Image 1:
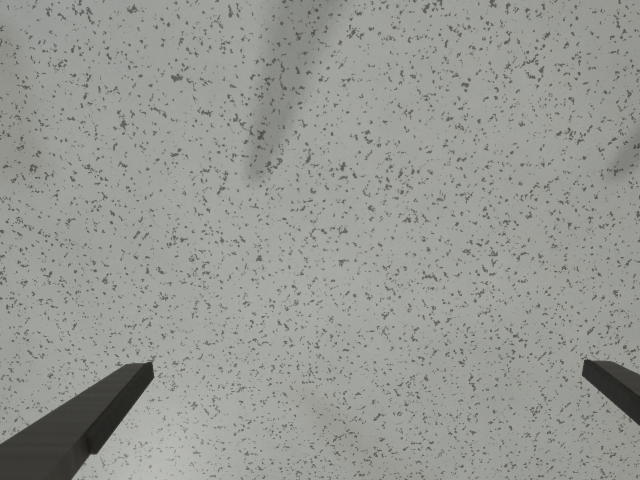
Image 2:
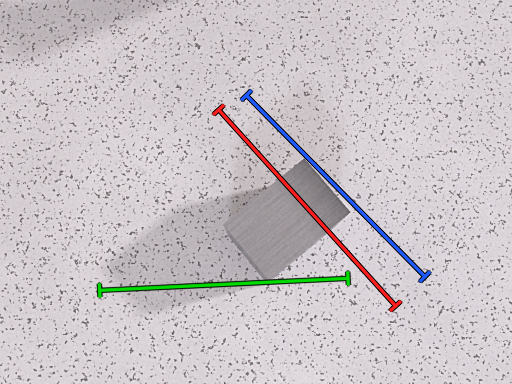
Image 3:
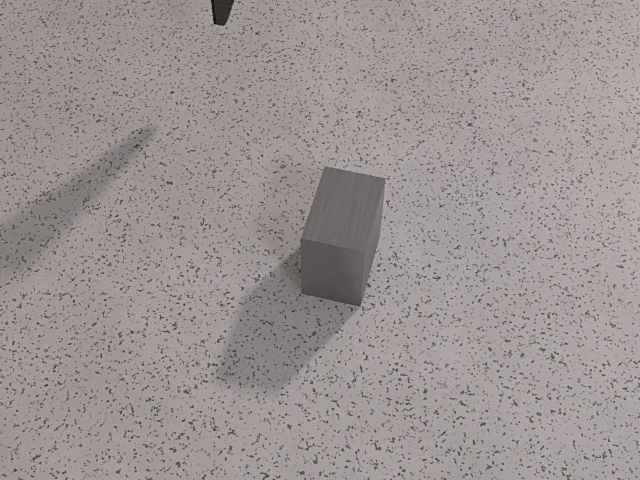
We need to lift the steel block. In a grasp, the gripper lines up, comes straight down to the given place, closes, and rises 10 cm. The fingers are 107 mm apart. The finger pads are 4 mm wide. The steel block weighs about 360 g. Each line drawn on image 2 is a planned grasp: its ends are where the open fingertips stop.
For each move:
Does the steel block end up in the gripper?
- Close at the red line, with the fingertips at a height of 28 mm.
Yes.
